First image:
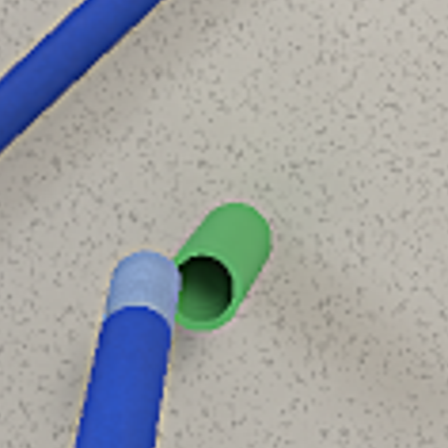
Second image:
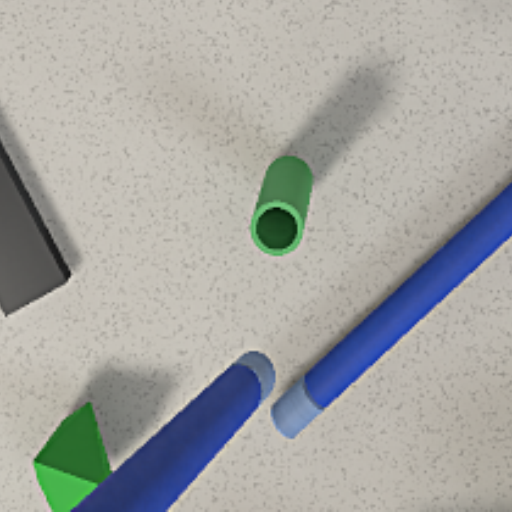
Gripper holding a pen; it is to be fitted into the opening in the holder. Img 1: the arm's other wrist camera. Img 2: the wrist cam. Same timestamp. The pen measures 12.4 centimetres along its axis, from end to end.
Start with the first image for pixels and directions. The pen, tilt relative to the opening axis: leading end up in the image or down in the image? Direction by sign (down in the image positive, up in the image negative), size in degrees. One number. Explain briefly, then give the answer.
Leading end at [146, 277]
30 mm back along its center line: [116, 435]
If it were straight, that would be at [83, 355]
The difference has a component of 85.8 px down in the image
At about 9.14 px/mm, that's 85.8 / 9.14 = 9.4 mm
Its back end leans asin(9.4 / 30) = 18° that way, so its leading end points up in the image
Answer: -18
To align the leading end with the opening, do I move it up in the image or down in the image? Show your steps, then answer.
Leading end at [146, 277], opening at [202, 288]
Gap along the axis ≈ 35.9 mm
Pushed straight in, it lands at [204, 206]
Its miss has a component of 81.8 px up in the image
Scale that way ≈ 6.87 px/mm
Offset = 81.8 / 6.87 = 11.9 mm
Answer: Down
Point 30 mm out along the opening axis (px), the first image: [154, 356]
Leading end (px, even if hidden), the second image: [254, 375]
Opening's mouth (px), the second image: [276, 228]
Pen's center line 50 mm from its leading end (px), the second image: [176, 455]
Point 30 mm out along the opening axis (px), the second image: [259, 298]
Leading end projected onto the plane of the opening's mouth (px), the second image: [276, 280]
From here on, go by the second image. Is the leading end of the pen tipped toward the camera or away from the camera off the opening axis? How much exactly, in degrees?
Away, 16°
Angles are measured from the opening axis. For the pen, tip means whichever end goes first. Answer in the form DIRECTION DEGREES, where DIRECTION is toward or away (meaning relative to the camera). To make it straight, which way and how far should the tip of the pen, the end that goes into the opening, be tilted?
toward 16
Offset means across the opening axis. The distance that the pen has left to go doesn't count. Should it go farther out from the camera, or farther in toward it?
Farther in toward the camera, 11.6 mm.
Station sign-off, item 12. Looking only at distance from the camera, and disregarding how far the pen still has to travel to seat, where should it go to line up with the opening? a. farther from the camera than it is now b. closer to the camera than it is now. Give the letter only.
b
